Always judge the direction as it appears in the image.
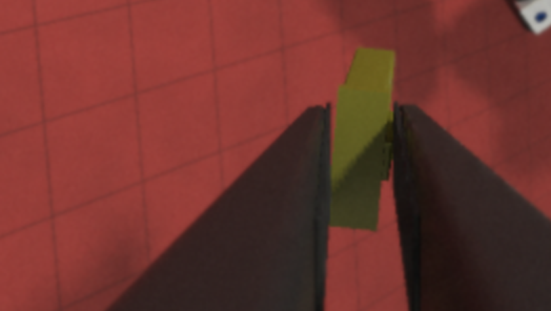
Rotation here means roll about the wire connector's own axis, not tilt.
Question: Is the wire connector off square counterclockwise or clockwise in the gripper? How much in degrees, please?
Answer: clockwise, 5°
